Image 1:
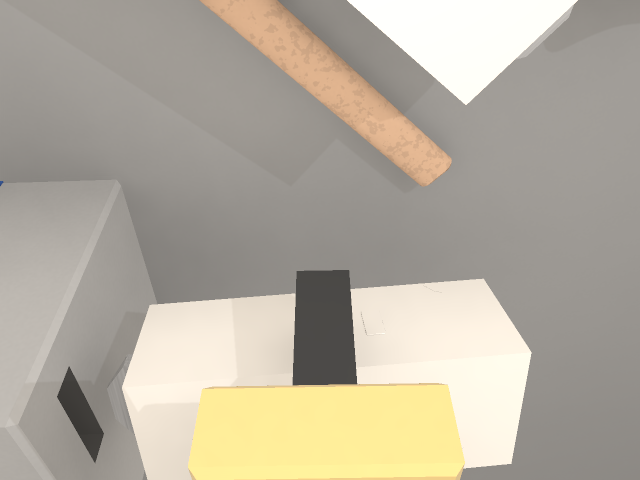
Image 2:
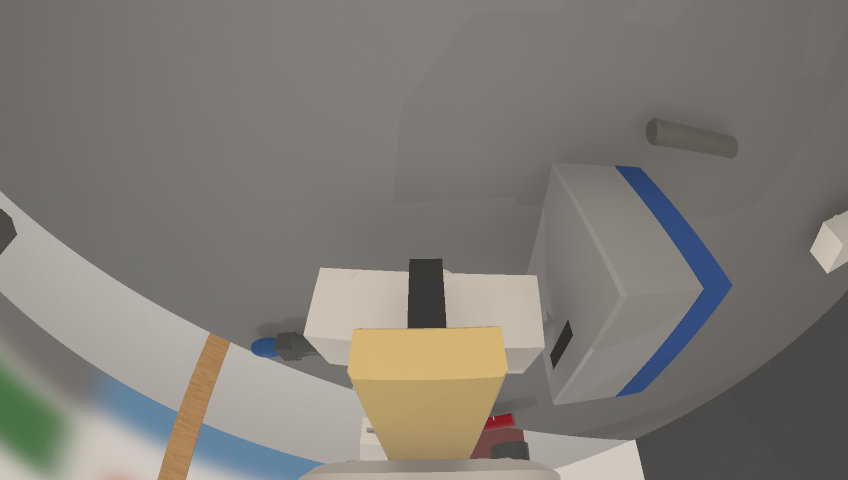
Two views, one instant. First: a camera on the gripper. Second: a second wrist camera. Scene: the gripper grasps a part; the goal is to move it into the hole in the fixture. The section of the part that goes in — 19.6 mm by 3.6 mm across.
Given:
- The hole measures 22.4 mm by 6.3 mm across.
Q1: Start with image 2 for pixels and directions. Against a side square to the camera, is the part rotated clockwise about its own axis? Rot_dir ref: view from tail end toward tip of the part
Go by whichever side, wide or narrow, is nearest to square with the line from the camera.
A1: no
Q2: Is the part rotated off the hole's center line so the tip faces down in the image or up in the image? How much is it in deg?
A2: down, 3 degrees
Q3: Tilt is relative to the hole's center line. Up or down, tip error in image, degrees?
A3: Down 3°
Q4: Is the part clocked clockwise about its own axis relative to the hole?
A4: yes
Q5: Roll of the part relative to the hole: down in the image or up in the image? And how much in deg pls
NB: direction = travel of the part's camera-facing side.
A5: down, 12 degrees
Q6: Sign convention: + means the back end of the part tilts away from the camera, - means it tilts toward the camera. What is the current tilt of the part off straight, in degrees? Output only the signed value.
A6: +2
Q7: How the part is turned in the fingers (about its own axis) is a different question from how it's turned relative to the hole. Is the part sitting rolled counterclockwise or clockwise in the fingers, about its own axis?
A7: clockwise
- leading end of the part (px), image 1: (112, 401)
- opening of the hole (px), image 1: (82, 417)
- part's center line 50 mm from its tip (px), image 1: (365, 379)
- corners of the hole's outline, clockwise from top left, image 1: (69, 365), (104, 433), (95, 463), (56, 396)
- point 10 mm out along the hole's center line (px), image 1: (137, 415)
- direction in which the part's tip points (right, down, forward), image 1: [-1.00, 0.07, -0.05]
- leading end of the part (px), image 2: (551, 327)
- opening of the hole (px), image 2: (560, 346)
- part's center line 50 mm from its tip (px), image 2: (402, 324)
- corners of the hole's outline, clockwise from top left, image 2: (568, 318), (573, 335), (553, 369), (549, 355)
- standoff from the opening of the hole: 0.0031 m
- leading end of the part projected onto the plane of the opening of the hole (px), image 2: (559, 327)
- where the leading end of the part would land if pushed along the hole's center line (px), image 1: (96, 402)
